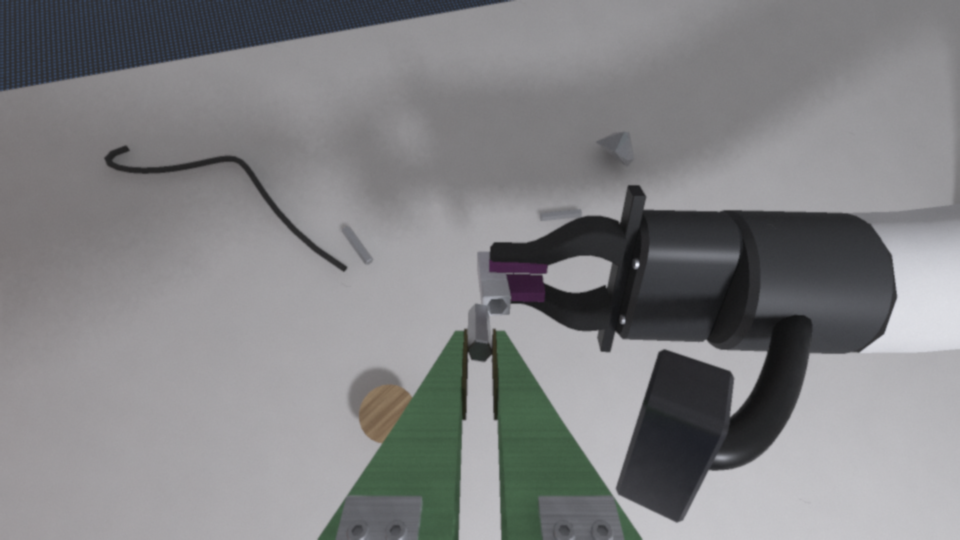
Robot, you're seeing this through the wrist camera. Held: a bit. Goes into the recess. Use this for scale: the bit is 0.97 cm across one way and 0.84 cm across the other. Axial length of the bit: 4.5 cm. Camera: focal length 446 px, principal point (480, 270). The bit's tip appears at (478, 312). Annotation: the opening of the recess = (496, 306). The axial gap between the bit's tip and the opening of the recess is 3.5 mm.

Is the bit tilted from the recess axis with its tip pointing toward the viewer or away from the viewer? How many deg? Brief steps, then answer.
Tip at (478, 312)
30 mm back along its center line: (479, 336)
If it were straight, that would be at (484, 360)
The difference has a component of 20.0 px toward the viewer
At about 1.81 px/mm, that's 20.0 / 1.81 = 11.0 mm
Its back end leans asin(11.0 / 30) = 22° that way, so its tip points away from the viewer
Final answer: Away, 22°
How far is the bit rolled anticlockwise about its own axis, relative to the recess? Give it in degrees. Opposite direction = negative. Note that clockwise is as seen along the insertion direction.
-11
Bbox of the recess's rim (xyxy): [486, 298, 507, 314]
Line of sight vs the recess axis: 40°
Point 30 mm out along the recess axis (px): (504, 352)
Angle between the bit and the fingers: 21°
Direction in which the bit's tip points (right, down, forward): [-0.01, -0.23, 0.97]
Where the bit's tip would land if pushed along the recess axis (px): (478, 307)
